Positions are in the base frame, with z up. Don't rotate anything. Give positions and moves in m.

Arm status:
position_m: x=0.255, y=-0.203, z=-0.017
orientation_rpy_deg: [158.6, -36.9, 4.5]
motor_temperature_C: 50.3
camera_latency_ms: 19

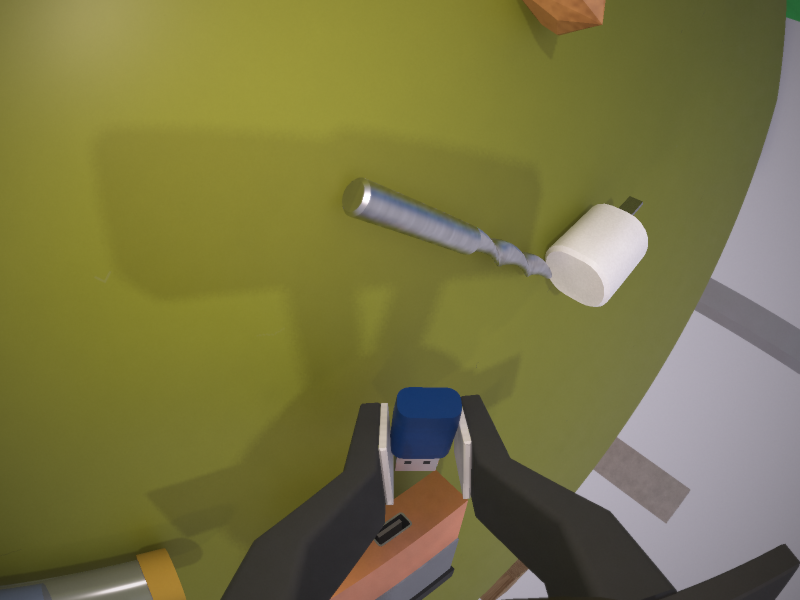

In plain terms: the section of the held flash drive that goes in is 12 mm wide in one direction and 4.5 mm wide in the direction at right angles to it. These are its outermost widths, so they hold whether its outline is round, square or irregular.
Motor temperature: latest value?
50.3 C

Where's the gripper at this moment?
x=0.255, y=-0.203, z=-0.017

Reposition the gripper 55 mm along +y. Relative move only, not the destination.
x=0.000, y=0.055, z=0.000
